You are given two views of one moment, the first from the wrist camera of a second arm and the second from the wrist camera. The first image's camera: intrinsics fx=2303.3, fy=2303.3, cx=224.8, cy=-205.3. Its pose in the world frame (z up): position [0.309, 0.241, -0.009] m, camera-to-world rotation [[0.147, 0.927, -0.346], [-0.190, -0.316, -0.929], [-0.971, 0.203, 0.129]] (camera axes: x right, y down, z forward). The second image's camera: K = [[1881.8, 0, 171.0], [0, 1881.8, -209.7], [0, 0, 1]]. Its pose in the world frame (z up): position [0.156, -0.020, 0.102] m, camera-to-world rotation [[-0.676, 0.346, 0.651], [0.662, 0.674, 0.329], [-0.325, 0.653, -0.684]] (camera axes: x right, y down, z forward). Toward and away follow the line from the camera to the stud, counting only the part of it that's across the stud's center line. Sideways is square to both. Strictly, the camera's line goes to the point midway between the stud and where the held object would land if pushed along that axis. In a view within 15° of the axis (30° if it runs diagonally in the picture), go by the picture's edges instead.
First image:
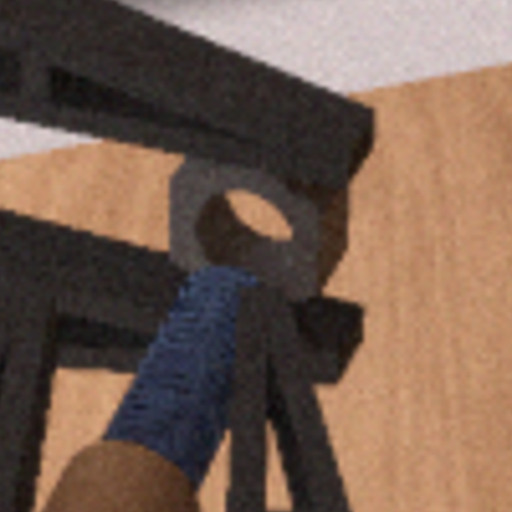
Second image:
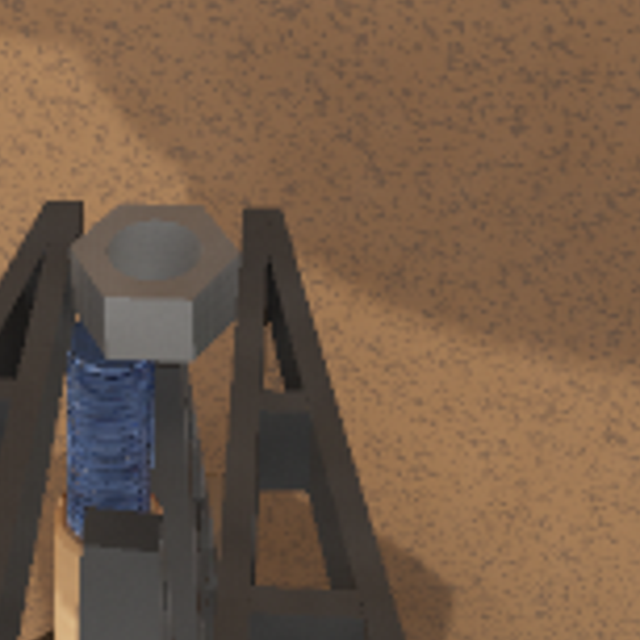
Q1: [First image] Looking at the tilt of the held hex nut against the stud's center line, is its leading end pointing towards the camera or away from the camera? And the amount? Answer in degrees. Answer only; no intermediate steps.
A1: 1 degree towards
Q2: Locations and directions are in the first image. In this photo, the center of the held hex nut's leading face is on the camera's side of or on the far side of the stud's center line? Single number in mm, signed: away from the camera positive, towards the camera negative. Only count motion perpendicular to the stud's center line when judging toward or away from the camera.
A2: -3.7
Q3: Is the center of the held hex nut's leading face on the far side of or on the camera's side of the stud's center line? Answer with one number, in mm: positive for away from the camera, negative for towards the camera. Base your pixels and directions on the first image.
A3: -3.7
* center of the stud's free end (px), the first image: [230, 305]
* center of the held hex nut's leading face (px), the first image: [244, 237]
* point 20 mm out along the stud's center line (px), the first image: [301, 164]
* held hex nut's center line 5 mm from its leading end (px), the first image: [266, 205]
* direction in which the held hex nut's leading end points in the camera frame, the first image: [-0.36, 0.35, -0.86]
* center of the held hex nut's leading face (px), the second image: [156, 312]
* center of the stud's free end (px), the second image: [110, 338]
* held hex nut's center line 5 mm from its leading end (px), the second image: [155, 266]
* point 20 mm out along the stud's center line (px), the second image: [113, 159]
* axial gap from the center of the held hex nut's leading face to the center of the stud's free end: 3.4 mm
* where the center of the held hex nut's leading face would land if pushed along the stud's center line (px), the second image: [155, 342]
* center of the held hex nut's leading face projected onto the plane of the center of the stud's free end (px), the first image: [230, 262]
